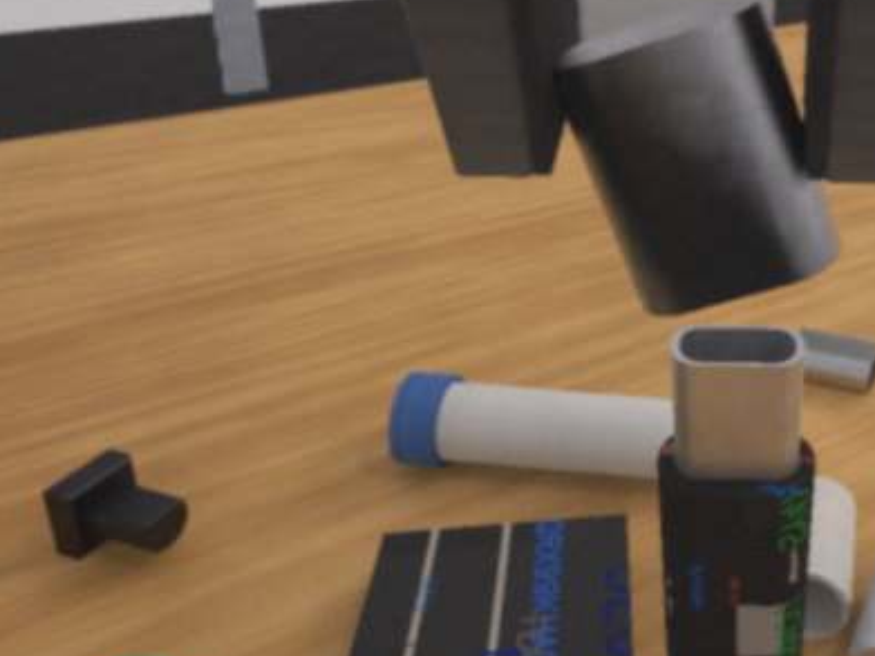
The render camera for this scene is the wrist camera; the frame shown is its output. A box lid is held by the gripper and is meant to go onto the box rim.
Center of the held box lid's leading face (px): (742, 274)
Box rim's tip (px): (737, 345)
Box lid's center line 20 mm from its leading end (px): (685, 117)
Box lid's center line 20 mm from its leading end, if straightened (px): (744, 126)
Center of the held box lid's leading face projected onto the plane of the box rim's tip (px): (739, 451)
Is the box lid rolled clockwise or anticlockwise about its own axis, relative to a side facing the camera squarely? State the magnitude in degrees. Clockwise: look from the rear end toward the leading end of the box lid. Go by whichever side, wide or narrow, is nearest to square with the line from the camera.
12 degrees clockwise
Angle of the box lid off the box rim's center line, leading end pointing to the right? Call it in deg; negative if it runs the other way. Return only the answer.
19
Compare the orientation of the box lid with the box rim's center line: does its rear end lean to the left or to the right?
Left
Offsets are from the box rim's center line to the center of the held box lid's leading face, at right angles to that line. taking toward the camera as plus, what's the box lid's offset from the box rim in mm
+20.0 mm
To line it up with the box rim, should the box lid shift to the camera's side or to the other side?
the other side
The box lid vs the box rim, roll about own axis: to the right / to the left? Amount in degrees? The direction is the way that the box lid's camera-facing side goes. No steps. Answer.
0 degrees
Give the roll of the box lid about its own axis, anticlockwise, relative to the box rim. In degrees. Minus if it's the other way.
0
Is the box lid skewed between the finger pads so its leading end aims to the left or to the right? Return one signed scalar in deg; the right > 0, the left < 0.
19
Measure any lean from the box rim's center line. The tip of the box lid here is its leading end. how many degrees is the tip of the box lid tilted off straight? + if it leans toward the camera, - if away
+14°
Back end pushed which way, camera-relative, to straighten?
Toward the camera.
